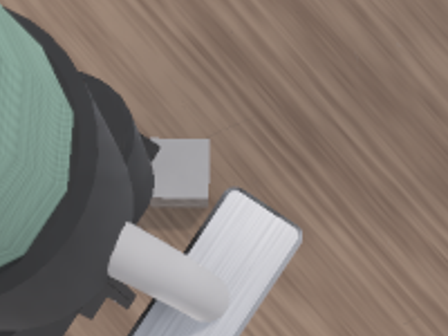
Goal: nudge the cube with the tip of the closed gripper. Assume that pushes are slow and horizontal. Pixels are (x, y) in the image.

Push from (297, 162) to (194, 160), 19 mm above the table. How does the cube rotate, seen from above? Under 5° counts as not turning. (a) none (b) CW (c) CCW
c
